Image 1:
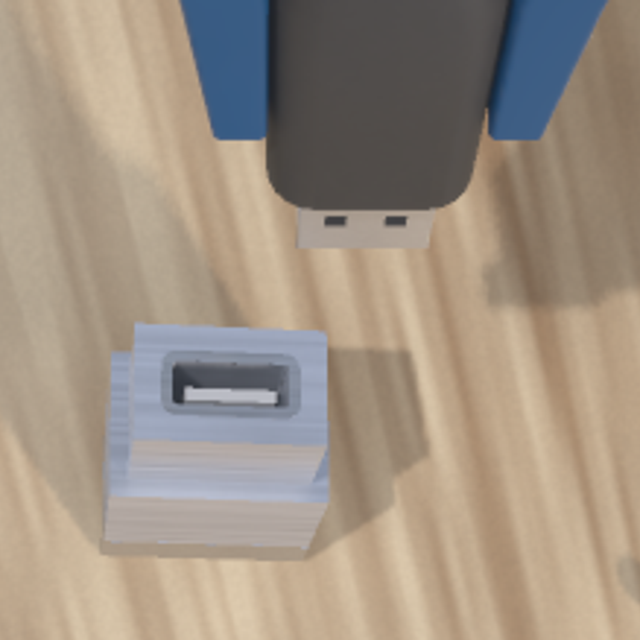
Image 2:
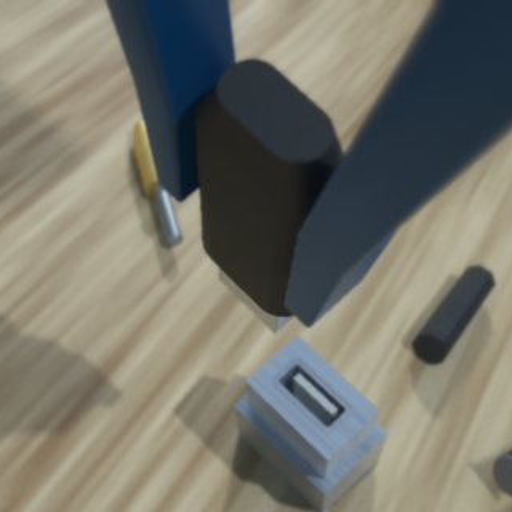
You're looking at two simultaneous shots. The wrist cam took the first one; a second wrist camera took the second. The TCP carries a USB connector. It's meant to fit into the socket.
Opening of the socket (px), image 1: (231, 384)
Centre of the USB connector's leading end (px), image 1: (362, 227)
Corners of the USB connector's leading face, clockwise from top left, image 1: (296, 204), (427, 204), (428, 250), (296, 250)
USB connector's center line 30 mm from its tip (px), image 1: (382, 50)
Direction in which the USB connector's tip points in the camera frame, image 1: [0.00, 0.22, 0.97]
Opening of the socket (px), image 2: (312, 395)
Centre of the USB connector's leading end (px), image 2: (256, 296)
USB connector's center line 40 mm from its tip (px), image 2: (271, 151)
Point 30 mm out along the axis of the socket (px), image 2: (317, 324)
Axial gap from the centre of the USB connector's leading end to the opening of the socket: 31 mm
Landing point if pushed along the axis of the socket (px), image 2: (262, 374)
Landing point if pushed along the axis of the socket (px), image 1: (314, 356)

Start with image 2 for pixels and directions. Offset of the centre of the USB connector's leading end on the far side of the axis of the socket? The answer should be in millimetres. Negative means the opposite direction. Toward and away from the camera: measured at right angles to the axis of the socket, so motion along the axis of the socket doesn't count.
4

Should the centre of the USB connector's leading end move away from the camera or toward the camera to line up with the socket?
Toward

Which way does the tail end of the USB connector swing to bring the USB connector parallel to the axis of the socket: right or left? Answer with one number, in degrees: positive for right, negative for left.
-4

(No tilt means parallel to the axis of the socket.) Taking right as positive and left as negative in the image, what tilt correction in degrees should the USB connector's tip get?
4°

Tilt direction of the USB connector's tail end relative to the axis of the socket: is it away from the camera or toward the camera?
Toward

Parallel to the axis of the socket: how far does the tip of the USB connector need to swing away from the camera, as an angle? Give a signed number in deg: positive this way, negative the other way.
-5

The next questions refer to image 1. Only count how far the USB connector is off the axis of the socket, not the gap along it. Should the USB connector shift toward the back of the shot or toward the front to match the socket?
Toward the front

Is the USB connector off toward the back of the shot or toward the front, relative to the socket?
Toward the back

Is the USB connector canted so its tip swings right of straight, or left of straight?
Right

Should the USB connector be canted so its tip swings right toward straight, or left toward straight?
Left
